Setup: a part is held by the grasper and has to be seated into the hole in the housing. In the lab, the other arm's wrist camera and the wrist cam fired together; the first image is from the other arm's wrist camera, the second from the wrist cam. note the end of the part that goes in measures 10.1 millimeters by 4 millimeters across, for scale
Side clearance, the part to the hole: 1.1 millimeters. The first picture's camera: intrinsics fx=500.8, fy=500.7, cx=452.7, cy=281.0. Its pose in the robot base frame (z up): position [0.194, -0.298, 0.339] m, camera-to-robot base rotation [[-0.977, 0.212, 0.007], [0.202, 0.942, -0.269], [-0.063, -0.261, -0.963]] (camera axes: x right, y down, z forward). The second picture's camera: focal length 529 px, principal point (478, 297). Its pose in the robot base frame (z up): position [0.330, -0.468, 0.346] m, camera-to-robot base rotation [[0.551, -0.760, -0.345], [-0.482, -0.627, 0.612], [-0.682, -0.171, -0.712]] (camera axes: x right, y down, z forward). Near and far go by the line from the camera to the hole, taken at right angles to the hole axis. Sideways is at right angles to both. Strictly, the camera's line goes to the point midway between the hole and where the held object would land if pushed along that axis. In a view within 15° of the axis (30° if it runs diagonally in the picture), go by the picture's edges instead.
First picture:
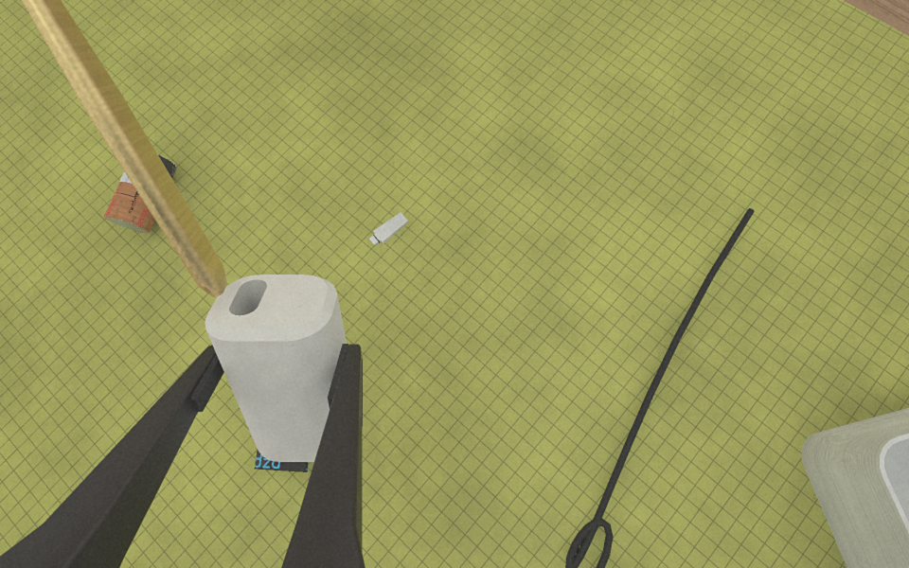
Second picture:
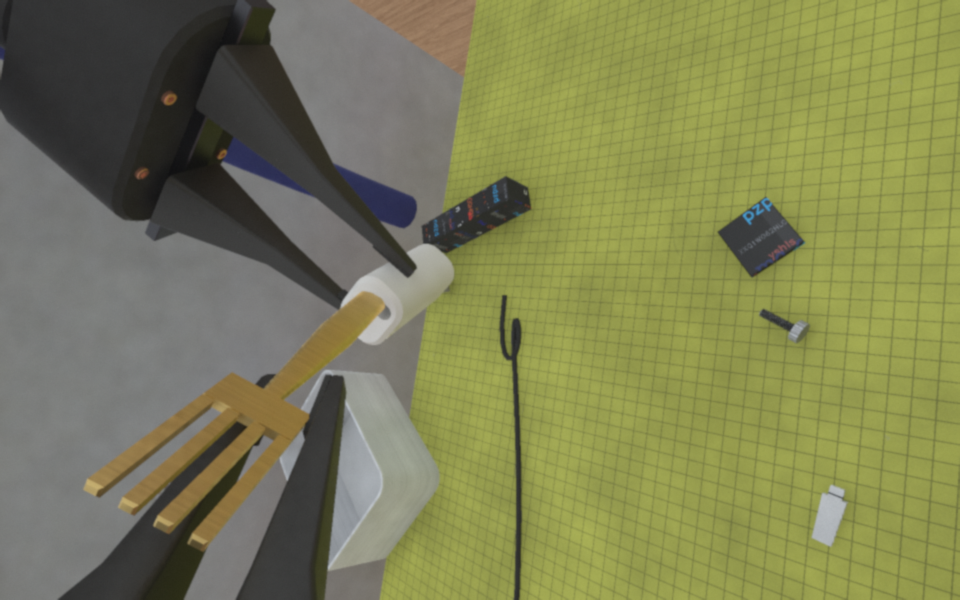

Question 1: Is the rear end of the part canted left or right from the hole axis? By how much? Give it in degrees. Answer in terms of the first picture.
10° left

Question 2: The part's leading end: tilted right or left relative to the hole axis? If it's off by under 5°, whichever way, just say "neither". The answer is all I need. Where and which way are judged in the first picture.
Right

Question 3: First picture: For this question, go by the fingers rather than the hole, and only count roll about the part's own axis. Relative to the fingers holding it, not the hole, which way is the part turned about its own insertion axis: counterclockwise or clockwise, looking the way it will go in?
Clockwise

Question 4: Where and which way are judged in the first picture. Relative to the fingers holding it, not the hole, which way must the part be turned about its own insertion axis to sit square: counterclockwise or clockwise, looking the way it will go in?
Counterclockwise

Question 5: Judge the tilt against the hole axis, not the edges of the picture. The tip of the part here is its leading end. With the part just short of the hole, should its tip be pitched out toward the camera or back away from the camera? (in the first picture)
Back away from the camera

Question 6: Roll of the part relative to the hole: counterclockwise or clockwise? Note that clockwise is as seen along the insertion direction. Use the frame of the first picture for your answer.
Counterclockwise

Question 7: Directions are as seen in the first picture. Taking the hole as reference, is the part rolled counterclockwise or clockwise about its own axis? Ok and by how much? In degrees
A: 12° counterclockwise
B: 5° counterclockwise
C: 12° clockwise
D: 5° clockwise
A
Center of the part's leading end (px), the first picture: (220, 290)
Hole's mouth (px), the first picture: (248, 296)
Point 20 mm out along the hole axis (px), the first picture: (222, 220)
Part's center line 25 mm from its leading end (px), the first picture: (154, 183)
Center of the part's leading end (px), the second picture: (374, 298)
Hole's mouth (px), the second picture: (377, 306)
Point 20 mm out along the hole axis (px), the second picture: (345, 327)
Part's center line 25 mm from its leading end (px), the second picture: (353, 318)
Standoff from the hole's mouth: 3.5 mm
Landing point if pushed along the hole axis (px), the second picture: (380, 294)
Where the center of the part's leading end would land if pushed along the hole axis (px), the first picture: (224, 302)
